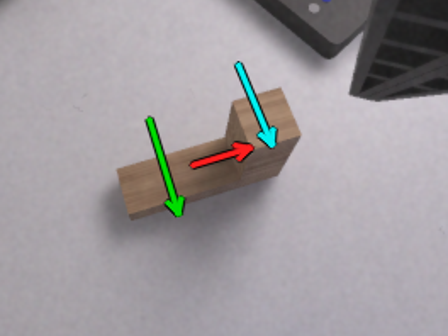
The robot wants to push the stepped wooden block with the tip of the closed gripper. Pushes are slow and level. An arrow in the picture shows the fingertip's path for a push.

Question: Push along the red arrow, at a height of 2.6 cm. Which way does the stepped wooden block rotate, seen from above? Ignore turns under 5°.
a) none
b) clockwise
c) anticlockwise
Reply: a
